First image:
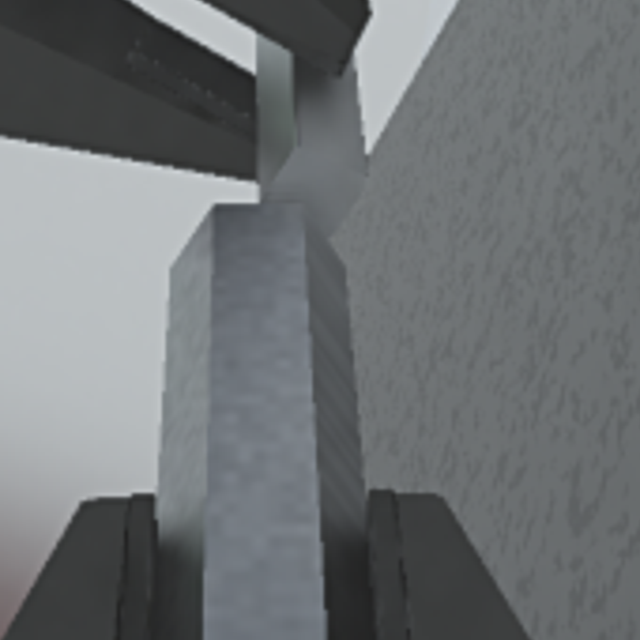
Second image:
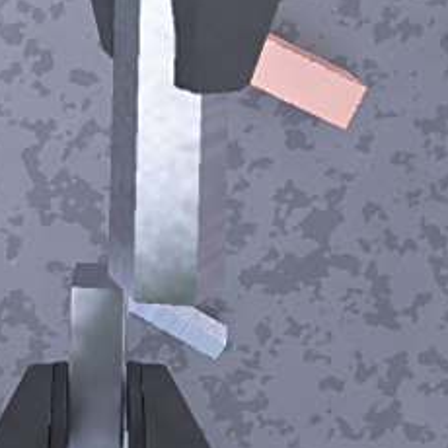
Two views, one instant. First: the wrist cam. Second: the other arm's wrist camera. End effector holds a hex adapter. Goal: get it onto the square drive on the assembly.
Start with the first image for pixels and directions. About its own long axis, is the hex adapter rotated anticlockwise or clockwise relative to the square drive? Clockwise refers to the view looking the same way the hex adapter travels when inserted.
clockwise
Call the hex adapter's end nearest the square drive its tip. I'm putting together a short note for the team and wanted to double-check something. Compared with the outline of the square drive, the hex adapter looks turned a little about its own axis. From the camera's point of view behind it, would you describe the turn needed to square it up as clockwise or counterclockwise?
Counterclockwise
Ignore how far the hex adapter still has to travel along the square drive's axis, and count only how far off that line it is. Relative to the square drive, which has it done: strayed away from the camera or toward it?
away
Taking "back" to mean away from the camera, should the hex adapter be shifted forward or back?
forward
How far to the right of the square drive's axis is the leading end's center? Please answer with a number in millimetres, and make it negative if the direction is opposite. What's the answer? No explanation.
-4.4
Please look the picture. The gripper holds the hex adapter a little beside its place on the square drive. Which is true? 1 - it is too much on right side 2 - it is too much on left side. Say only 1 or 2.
2
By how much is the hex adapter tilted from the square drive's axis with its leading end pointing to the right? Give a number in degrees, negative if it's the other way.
-0.1
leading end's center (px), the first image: (258, 263)
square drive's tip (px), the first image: (313, 193)
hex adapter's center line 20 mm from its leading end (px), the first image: (261, 482)
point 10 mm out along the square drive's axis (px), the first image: (319, 288)
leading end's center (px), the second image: (165, 281)
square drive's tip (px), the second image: (100, 276)
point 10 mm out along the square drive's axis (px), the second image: (103, 188)
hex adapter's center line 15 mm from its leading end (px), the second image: (169, 148)
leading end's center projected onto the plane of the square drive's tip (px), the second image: (165, 283)
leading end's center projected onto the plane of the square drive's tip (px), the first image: (257, 262)
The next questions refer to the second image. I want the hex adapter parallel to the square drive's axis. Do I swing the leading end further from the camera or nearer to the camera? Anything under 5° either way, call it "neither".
neither
